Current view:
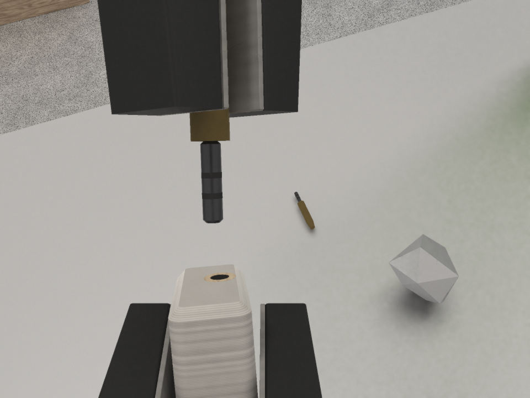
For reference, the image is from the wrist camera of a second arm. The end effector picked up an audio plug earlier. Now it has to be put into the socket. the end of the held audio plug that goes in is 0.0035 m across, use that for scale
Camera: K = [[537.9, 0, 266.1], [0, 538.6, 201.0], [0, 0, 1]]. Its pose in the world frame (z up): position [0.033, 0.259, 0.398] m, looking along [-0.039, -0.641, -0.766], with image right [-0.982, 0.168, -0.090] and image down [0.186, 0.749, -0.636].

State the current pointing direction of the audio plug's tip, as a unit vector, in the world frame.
[0.16, 0.68, -0.71]
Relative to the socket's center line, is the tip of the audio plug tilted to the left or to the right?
left
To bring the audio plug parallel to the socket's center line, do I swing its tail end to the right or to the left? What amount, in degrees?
left, 2.7 degrees
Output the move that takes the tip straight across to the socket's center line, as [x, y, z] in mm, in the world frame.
[0.6, -17.2, -15.1]
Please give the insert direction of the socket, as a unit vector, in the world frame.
[0.11, 0.66, -0.74]
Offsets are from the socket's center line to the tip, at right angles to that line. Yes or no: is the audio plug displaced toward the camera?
Yes
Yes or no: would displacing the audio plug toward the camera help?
No
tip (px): (213, 222)
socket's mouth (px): (219, 277)
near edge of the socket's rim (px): (219, 279)
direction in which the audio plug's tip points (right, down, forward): [0.02, 0.99, 0.10]
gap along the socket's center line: 16.4 mm
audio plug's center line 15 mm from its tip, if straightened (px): (206, 135)
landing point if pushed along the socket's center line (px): (220, 312)
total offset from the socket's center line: 22.9 mm
